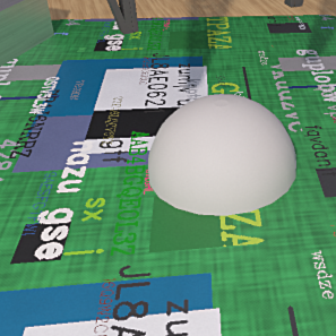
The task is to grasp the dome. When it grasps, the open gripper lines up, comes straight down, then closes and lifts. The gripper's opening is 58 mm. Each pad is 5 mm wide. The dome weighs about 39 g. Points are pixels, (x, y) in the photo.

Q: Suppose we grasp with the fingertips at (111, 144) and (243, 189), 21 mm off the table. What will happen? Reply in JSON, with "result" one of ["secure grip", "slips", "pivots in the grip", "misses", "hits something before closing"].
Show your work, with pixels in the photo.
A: Way in: clear.
Between the pads: nothing. They close 6 mm to the side of it.
Answer: {"result": "misses"}
